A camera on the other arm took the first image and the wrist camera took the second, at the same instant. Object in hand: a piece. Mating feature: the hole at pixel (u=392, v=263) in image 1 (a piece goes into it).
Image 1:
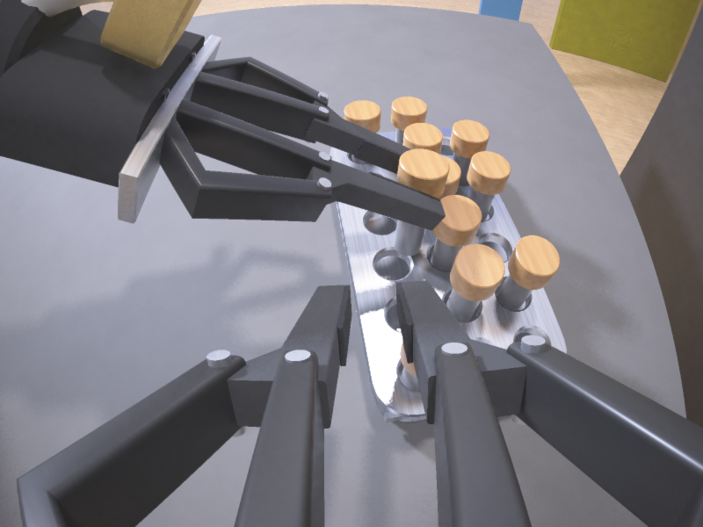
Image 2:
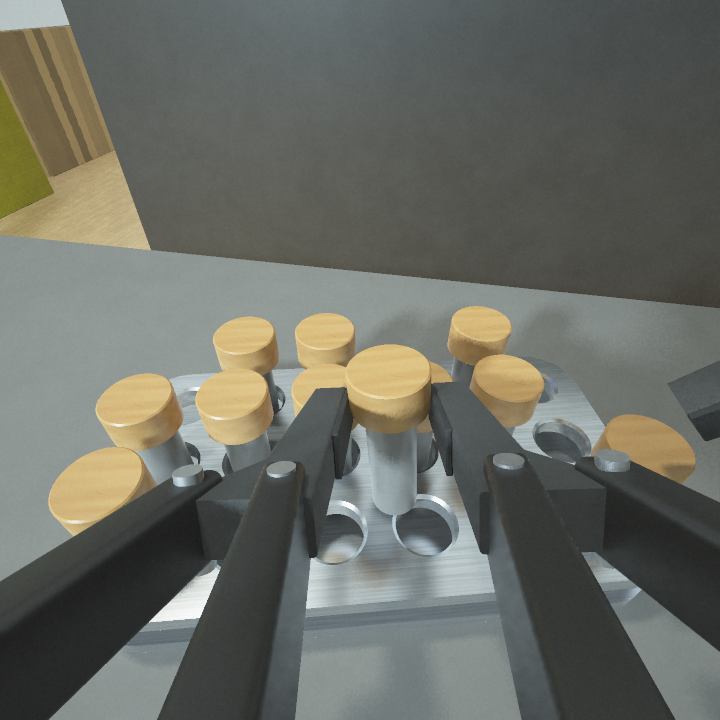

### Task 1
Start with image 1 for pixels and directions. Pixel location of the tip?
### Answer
[407, 245]
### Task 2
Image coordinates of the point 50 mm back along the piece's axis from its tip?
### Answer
[423, 171]
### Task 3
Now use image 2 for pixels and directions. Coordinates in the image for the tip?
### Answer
[394, 495]
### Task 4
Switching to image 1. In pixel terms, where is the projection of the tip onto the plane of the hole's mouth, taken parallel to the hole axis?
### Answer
[406, 247]
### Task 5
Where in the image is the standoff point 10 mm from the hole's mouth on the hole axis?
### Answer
[394, 252]
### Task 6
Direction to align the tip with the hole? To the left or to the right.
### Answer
left
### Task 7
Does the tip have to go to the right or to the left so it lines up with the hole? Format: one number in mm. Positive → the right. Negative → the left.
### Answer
-6
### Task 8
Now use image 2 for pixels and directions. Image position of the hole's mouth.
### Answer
[425, 523]
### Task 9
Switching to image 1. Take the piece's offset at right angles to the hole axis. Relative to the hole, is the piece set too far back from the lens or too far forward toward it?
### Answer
Too far back from the lens, 12 mm.
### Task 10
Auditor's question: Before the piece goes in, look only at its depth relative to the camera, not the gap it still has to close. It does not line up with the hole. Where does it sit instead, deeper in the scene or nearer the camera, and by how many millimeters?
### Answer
Deeper in the scene, 12 mm
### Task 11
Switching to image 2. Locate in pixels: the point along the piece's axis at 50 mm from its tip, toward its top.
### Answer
[388, 383]
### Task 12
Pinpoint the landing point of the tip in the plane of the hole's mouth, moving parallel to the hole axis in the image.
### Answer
[394, 498]
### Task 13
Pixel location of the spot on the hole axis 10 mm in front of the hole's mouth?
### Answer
[428, 507]
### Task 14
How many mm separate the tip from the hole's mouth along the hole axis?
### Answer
2 mm
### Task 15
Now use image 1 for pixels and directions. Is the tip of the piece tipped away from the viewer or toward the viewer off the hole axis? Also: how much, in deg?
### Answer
toward, 6 degrees
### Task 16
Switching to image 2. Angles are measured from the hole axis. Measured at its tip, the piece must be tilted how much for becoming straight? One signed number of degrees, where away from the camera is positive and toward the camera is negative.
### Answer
+3°
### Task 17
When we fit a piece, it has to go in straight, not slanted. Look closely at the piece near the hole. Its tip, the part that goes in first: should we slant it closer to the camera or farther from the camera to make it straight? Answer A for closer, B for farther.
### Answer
B
